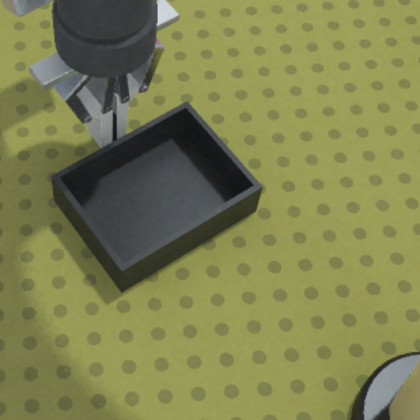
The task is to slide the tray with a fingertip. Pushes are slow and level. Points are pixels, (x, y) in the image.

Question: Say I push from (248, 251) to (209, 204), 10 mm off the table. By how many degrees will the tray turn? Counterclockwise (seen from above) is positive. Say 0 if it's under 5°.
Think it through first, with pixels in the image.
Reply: In the image, it goes mostly up.
The center of mass is at (155, 197).
The push's line passes right of the center of mass.
Pushing up, right of the center of mass, turns it counterclockwise.
Answer: 13
